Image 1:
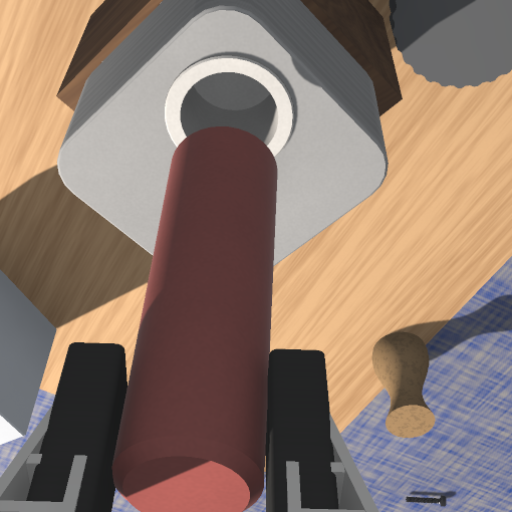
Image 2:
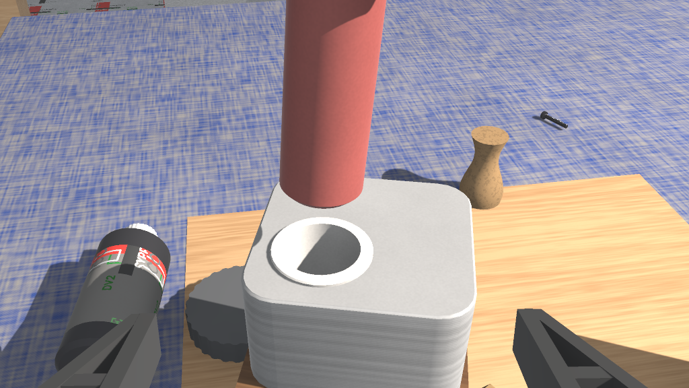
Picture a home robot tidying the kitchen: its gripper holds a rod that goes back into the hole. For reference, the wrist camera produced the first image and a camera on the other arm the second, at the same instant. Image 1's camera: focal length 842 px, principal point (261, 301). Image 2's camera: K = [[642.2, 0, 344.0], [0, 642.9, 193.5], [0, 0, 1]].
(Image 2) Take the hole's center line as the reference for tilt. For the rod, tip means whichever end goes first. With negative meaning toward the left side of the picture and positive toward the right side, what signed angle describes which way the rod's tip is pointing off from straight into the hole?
-4.5°

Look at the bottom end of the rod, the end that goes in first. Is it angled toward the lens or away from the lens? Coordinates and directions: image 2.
toward
